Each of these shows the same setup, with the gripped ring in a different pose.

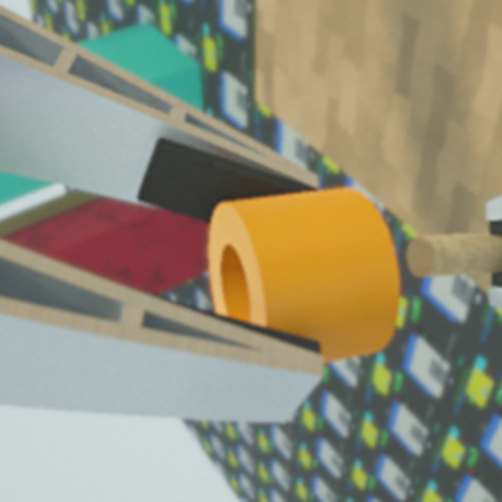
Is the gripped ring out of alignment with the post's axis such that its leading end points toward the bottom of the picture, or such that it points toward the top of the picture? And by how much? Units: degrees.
up, 6.8°
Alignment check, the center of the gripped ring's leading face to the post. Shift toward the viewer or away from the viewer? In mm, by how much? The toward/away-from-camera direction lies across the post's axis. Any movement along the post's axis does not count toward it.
away, 1 mm
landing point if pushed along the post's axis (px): (423, 267)

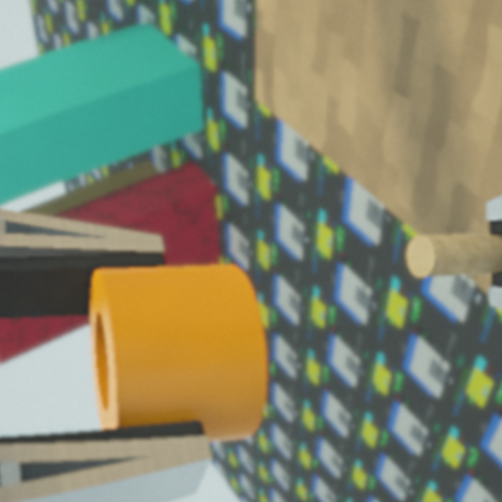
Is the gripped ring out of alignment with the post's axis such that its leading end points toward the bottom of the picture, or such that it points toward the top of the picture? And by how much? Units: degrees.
up, 0.3°
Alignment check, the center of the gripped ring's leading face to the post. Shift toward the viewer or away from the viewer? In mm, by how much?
toward, 5 mm
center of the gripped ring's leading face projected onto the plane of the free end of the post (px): (407, 334)

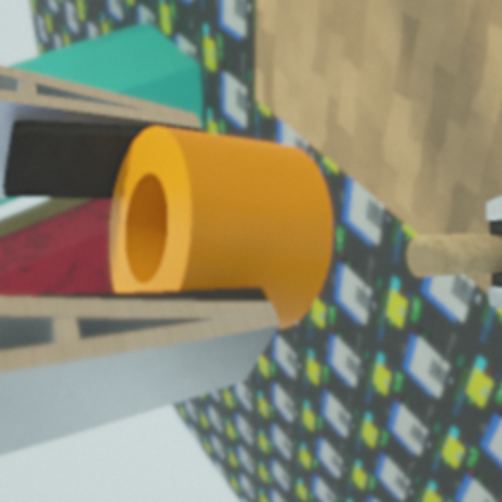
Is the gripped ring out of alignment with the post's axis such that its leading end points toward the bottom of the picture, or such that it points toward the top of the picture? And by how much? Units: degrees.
down, 3.4°
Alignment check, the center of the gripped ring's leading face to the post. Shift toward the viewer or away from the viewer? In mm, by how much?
away, 3 mm
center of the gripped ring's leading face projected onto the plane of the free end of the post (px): (433, 235)

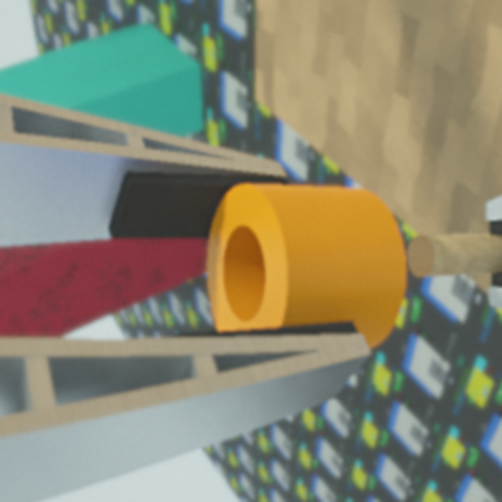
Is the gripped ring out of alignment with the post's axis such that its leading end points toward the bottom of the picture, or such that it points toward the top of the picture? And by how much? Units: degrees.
0.0°
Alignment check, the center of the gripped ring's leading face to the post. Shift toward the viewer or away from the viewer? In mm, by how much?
toward, 2 mm
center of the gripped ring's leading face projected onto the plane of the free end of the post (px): (412, 266)

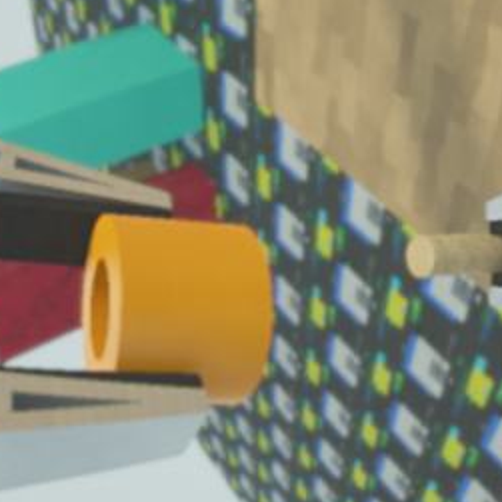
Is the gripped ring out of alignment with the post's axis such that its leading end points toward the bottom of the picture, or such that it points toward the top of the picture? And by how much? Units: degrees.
down, 4.6°
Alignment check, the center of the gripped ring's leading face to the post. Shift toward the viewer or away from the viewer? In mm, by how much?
toward, 3 mm
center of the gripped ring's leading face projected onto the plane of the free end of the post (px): (411, 302)

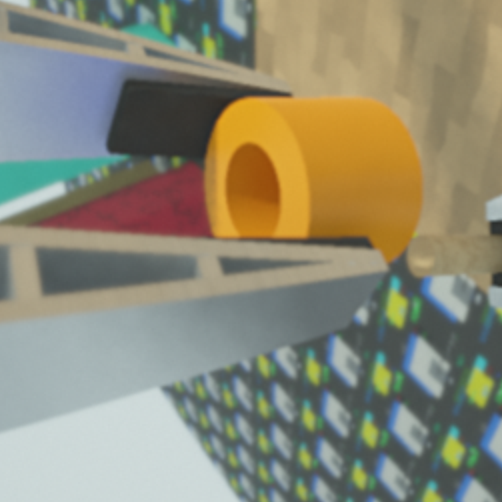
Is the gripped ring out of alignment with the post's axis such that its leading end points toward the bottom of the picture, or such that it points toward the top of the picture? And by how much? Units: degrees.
up, 6.6°
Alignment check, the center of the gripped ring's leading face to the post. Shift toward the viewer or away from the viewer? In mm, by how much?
away, 3 mm
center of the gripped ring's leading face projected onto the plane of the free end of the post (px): (432, 185)

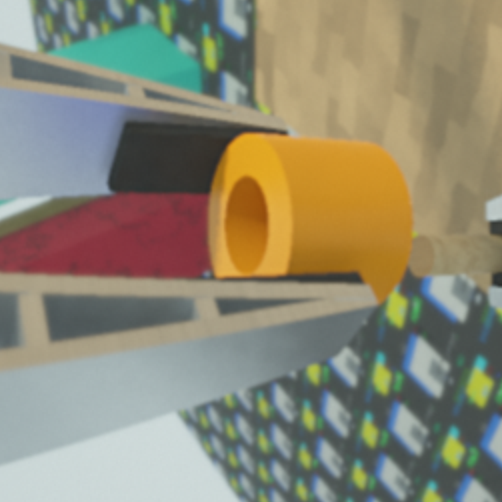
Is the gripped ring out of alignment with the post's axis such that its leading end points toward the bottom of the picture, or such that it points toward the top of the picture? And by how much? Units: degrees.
up, 0.1°
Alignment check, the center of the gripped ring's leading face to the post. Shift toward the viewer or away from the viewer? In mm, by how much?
away, 1 mm
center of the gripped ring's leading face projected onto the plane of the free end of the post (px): (422, 225)

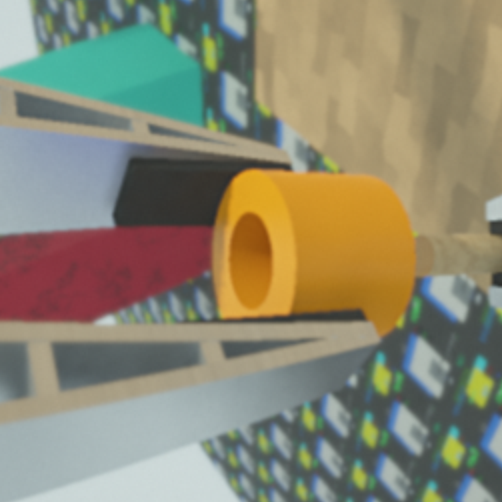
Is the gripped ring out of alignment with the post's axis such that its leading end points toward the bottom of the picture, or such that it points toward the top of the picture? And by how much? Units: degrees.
0.0°
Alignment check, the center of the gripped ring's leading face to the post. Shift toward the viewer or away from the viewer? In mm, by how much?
0 mm
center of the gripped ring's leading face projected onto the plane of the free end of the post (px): (420, 256)
